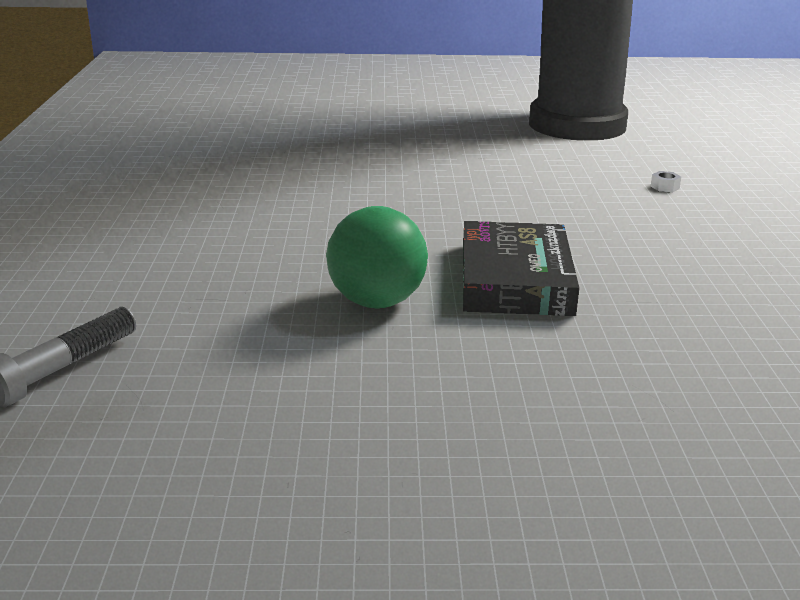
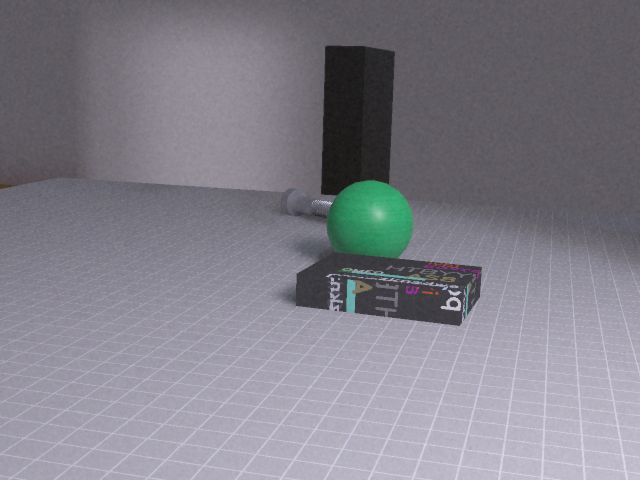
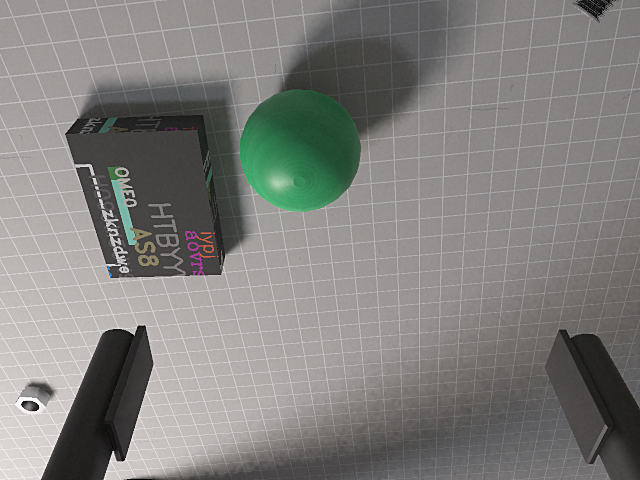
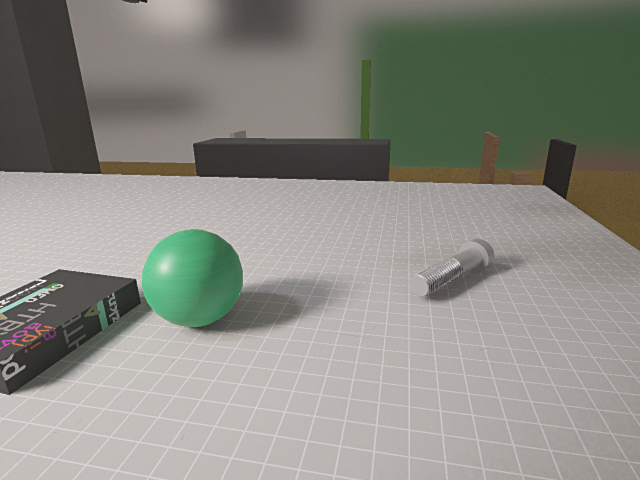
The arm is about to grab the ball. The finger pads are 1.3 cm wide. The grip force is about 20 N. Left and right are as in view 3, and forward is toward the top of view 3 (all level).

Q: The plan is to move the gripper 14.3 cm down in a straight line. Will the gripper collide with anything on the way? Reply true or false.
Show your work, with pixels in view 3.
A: Path of the gripper's tip: [352, 346] to [333, 108]
Height above the table: 18.4 cm to 4.1 cm
Nothing is in the way.
Answer: false
